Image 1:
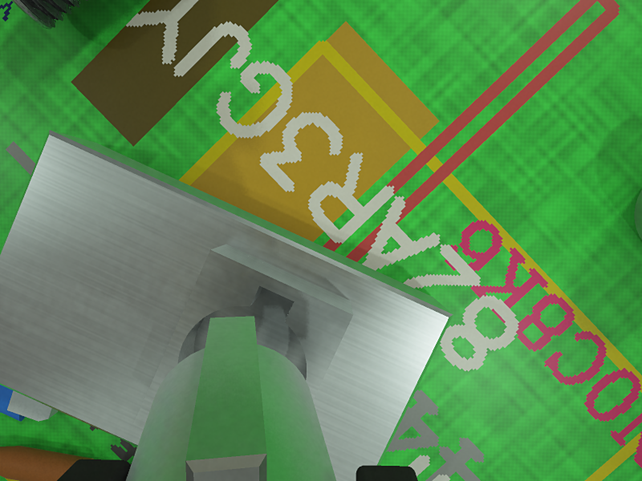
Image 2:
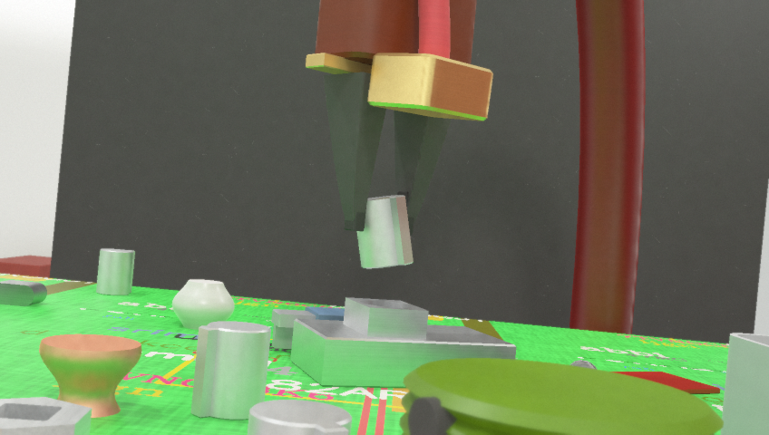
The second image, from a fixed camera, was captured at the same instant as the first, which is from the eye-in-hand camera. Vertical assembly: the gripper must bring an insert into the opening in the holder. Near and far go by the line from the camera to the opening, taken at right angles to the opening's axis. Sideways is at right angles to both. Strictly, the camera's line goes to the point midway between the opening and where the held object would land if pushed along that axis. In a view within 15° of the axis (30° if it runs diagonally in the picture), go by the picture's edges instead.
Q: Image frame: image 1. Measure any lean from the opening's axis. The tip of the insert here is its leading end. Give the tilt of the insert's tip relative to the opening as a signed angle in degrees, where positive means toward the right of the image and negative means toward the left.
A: -13°

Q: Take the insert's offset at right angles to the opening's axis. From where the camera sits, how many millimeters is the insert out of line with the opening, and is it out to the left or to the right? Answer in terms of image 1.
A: 2 mm, to the right

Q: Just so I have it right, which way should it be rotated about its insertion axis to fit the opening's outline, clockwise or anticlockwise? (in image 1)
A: Clockwise
